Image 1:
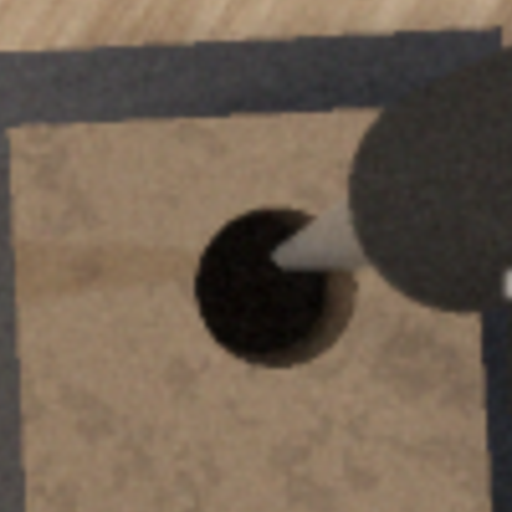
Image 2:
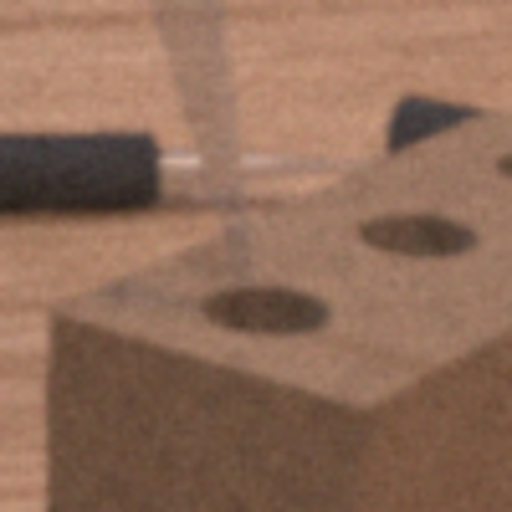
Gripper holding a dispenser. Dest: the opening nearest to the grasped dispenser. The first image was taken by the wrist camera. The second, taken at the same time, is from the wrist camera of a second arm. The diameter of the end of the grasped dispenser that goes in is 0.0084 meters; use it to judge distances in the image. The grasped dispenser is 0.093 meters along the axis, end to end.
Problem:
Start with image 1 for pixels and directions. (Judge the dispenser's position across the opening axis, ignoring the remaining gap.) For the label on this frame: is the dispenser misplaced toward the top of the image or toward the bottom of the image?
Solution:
Top

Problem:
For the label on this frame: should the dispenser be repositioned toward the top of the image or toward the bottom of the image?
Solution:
Bottom

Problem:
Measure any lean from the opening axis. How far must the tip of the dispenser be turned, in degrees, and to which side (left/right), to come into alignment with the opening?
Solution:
14 degrees, right

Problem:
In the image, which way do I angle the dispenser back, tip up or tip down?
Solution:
Tip up
